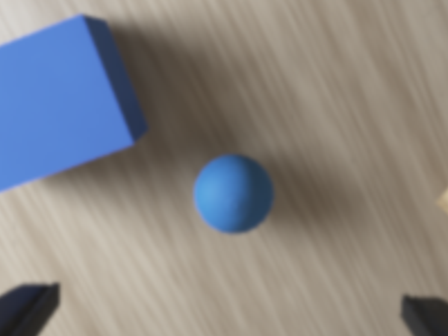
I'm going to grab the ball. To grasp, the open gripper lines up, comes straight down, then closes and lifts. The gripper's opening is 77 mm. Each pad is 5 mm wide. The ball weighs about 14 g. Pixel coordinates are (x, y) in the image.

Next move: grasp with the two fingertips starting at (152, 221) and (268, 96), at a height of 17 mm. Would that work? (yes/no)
no
